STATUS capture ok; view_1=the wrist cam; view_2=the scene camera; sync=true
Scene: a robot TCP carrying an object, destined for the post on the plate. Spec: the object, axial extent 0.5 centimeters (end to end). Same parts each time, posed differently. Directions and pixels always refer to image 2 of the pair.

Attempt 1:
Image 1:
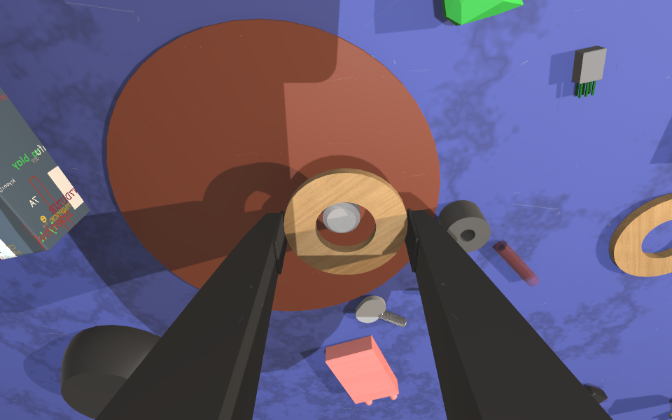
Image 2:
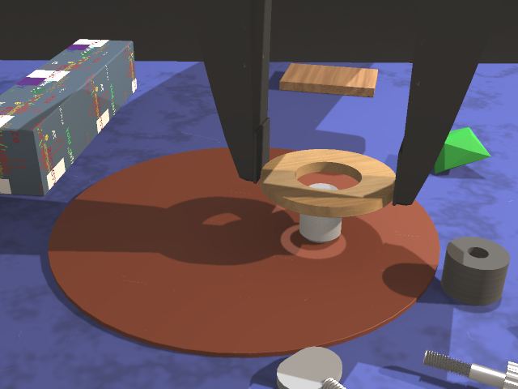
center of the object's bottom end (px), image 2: (327, 185)
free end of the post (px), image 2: (322, 190)

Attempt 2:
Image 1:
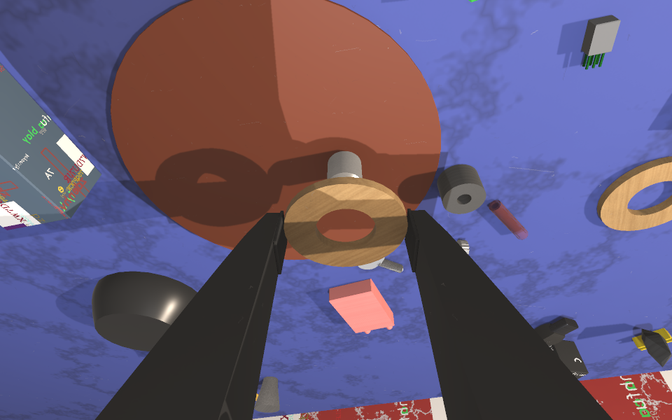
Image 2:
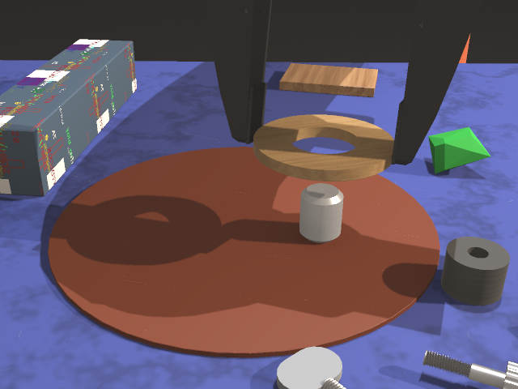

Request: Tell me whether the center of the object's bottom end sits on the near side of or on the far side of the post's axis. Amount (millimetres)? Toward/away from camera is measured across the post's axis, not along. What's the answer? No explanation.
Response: 3.0 mm to the near side
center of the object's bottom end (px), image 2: (323, 150)
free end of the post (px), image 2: (322, 190)

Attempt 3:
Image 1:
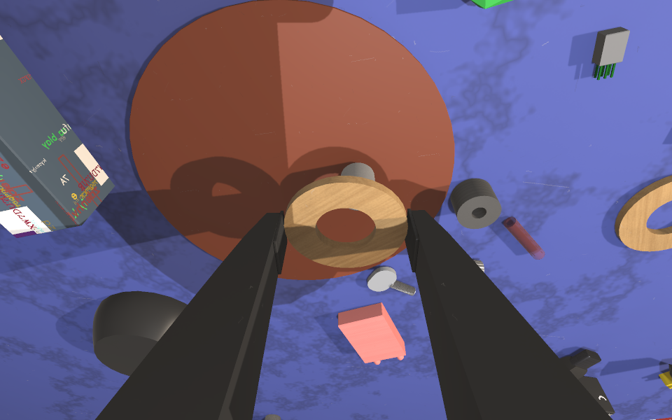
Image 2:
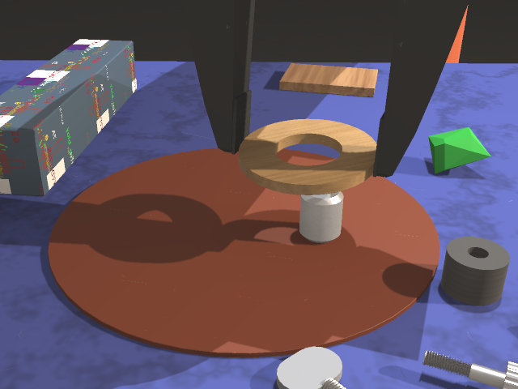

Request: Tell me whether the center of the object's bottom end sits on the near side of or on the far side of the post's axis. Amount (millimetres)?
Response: 1.0 mm to the near side
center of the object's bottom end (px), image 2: (307, 159)
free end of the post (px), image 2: (322, 190)

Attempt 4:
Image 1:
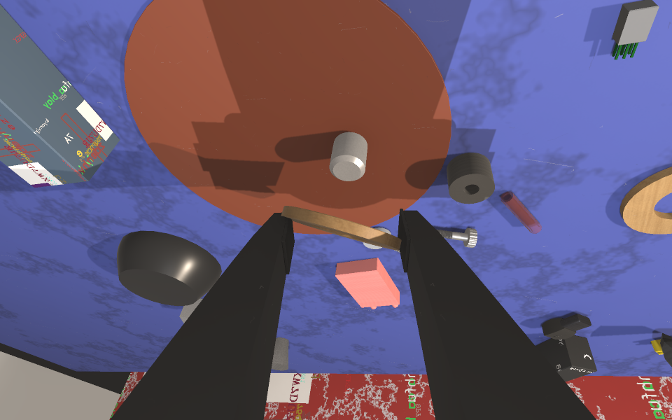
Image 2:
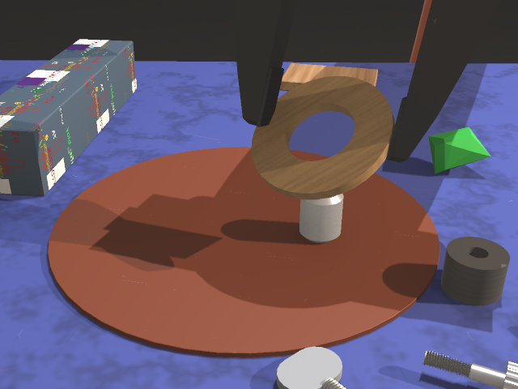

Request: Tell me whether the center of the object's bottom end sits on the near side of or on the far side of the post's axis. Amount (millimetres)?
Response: 7.3 mm to the near side
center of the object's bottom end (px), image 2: (322, 138)
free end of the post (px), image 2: (322, 190)
